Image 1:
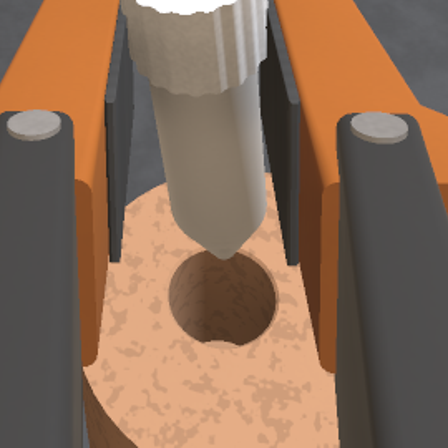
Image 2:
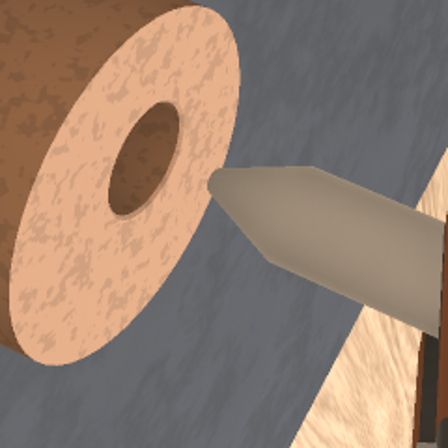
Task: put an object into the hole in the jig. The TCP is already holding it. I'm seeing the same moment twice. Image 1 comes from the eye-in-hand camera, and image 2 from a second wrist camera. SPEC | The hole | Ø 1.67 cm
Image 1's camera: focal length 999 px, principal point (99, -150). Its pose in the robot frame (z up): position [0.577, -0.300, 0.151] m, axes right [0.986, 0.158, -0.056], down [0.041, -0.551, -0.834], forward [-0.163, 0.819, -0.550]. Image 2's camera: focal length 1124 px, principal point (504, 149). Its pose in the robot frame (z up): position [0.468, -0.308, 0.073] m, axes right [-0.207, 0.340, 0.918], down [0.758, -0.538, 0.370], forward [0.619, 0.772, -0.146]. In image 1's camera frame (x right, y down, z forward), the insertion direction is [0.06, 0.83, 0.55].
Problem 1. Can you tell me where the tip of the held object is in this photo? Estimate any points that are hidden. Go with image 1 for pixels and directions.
(224, 248)
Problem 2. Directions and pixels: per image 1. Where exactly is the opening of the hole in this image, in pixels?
(221, 294)
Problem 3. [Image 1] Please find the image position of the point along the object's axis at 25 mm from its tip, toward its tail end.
(211, 149)
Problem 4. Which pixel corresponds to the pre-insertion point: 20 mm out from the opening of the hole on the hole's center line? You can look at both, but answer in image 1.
(223, 212)
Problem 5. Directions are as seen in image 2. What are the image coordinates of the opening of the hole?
(147, 159)
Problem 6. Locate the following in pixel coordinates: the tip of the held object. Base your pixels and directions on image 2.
(214, 180)
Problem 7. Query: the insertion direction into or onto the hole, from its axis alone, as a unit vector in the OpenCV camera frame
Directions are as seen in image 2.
[-0.92, -0.37, 0.15]
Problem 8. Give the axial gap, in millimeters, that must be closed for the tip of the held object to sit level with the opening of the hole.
9 mm
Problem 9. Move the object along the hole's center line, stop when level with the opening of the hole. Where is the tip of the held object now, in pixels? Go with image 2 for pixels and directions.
(154, 154)
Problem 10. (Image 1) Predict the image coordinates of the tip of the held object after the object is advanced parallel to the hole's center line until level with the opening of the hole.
(223, 285)
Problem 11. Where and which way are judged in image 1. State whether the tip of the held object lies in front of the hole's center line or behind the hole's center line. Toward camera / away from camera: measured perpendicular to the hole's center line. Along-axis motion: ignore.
behind
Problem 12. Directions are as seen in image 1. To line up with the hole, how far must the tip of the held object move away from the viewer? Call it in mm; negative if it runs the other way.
-2
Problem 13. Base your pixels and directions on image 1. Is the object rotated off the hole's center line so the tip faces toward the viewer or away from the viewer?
away
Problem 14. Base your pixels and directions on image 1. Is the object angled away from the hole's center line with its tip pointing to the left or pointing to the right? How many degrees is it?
4.4 degrees right
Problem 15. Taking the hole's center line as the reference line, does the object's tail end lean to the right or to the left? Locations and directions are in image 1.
left
